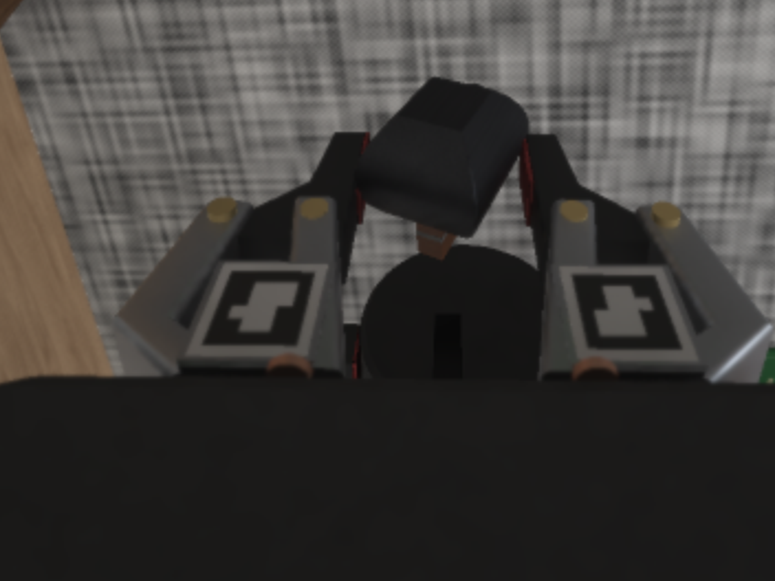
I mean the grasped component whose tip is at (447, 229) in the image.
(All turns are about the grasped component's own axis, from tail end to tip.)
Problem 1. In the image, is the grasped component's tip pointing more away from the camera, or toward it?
Away

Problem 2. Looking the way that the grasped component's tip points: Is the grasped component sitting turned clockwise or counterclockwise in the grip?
Clockwise
